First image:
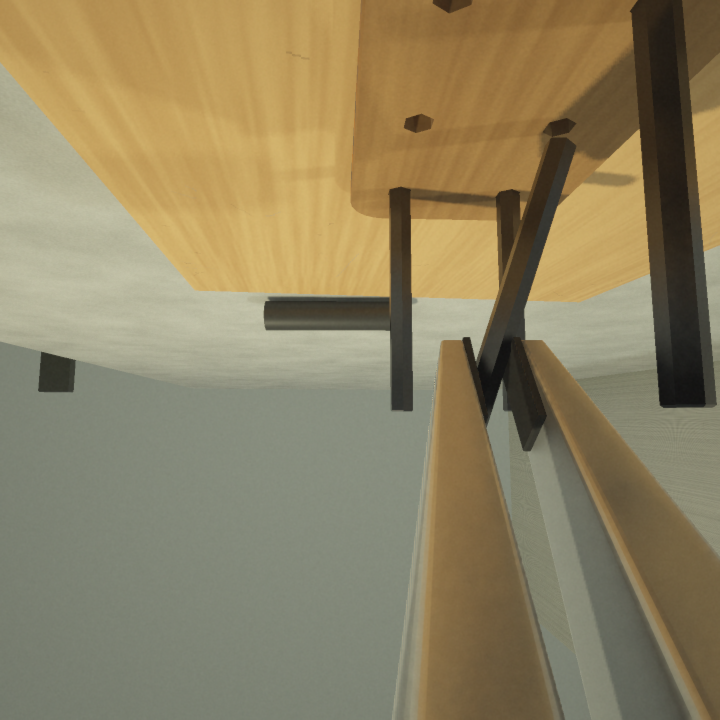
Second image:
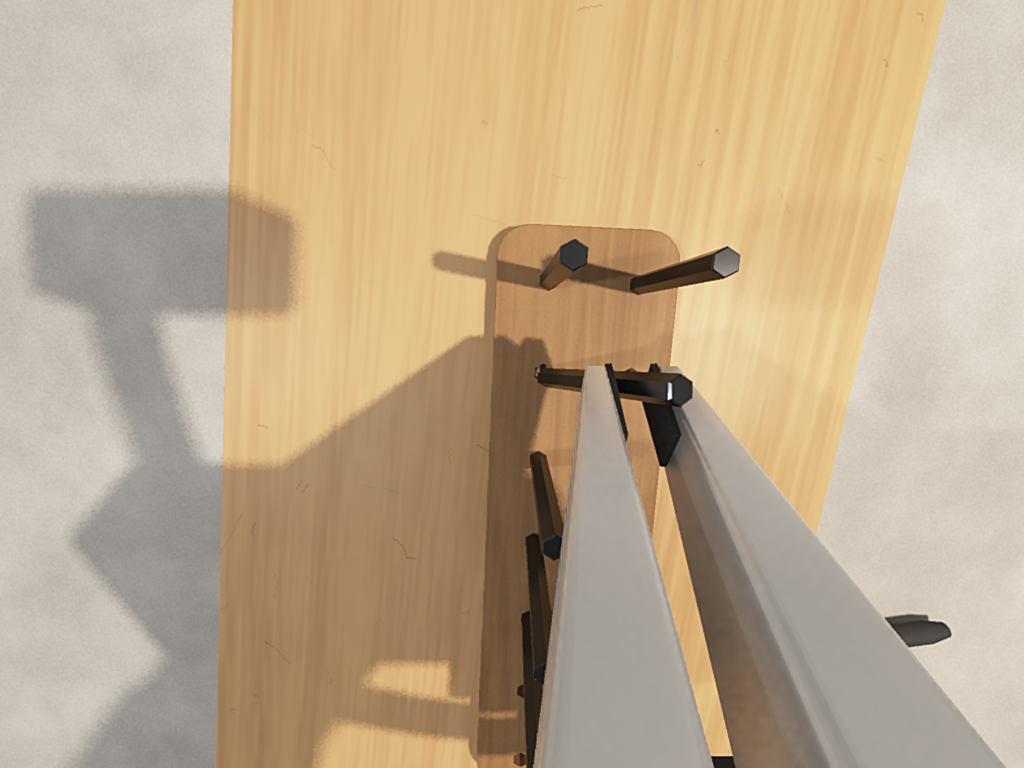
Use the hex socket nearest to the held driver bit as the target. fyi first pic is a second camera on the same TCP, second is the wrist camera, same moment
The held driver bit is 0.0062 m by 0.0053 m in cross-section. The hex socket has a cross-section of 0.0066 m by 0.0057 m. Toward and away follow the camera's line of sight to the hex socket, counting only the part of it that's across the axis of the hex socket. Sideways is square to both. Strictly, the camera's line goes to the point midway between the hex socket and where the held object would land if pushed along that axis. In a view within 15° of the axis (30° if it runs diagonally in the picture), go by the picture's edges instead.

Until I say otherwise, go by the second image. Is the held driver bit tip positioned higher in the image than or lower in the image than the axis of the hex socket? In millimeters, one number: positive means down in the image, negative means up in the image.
0.9
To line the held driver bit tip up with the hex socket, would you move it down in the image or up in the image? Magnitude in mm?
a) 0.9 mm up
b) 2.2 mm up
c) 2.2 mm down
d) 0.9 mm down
a
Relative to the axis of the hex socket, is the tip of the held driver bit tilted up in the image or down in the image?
down
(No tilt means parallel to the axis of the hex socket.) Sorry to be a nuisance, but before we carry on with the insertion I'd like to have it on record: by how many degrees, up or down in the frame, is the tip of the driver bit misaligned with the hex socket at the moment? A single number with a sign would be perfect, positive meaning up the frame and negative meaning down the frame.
-5°
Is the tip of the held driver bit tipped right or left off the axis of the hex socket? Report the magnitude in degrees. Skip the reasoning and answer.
18° left
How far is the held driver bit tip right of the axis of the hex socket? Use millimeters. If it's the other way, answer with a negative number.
0.2
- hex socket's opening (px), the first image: (559, 127)
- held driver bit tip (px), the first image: (561, 143)
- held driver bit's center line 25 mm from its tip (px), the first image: (523, 260)
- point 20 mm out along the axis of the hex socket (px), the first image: (564, 221)
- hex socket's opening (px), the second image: (543, 373)
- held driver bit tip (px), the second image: (544, 377)
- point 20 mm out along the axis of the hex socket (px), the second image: (548, 381)
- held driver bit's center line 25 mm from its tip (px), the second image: (580, 380)
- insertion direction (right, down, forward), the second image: [0.00, -0.15, 0.99]
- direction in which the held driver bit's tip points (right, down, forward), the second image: [-0.31, -0.05, 0.95]
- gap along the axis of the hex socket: 4.1 mm
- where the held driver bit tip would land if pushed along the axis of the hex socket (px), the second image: (543, 375)
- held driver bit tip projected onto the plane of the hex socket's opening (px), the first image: (560, 125)
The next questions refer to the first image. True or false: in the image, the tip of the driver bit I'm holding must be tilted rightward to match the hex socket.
False
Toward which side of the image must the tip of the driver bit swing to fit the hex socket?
Left
